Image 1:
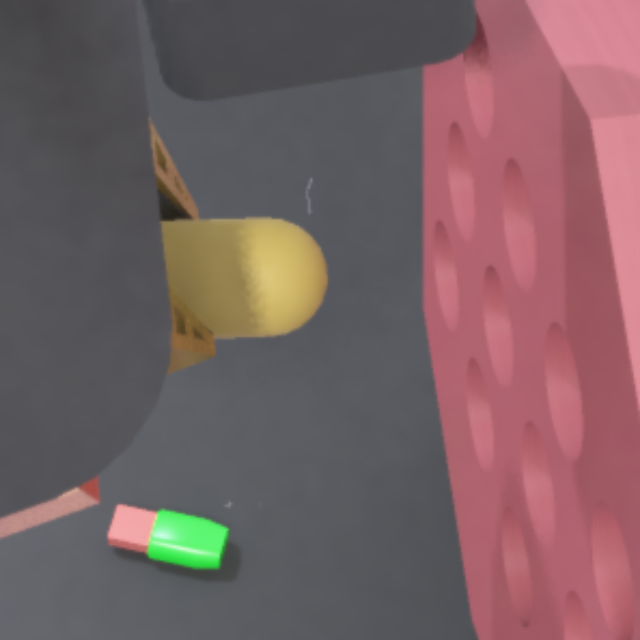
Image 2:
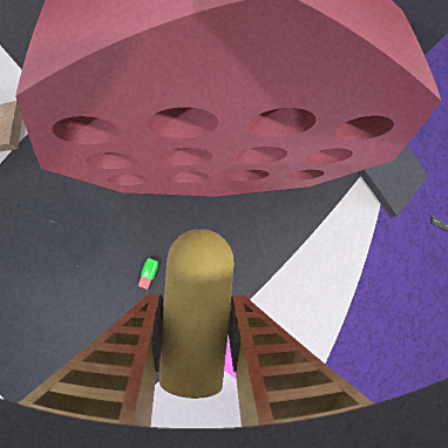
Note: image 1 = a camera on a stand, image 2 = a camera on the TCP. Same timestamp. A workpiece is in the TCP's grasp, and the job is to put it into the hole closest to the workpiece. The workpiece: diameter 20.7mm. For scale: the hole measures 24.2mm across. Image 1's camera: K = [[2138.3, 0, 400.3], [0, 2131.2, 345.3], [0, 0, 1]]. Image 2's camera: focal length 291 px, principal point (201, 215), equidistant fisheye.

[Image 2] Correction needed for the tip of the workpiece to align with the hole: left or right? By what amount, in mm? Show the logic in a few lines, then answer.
Tip at (202, 229), hole at (182, 124)
Gap along the axis ≈ 35.7 mm
Pushed straight in, it lands at (198, 123)
Its miss has a component of 15.8 px right
Scale that way ≈ 2.96 px/mm
Offset = 15.8 / 2.96 = 5.3 mm
=> Left, 5.3 mm
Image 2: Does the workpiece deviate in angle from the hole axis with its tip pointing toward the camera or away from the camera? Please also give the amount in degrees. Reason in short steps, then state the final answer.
Tip at (202, 229)
50 mm back along its center line: (191, 381)
If it were straight, that would be at (208, 382)
The difference has a component of 0.6 px away from the camera
At about 1.24 px/mm, that's 0.6 / 1.24 = 0.5 mm
Its rear end leans asin(0.5 / 50) = 1° that way, so its tip points toward the camera
=> Toward, 1°
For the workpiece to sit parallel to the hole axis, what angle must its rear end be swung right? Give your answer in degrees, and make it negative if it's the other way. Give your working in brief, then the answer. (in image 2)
Tip at (202, 229)
50 mm back along its center line: (191, 381)
If it were straight, that would be at (208, 382)
The difference has a component of 17.6 px left
At about 3.08 px/mm, that's 17.6 / 3.08 = 5.7 mm
Its rear end leans asin(5.7 / 50) = 7° that way, so its tip points right
=> 7
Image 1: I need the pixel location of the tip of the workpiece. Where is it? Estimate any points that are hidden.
(326, 275)
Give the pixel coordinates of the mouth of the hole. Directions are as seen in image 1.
(518, 225)
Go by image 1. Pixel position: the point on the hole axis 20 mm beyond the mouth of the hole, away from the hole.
(408, 239)
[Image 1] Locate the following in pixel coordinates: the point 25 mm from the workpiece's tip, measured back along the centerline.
(182, 279)
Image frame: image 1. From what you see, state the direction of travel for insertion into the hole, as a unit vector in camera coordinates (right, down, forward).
[0.98, -0.13, 0.16]
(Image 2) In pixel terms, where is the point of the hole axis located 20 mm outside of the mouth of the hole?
(184, 181)
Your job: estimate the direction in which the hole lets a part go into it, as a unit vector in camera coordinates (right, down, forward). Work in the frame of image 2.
[-0.04, -0.99, 0.13]
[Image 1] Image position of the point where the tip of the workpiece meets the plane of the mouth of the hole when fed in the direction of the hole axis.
(525, 250)
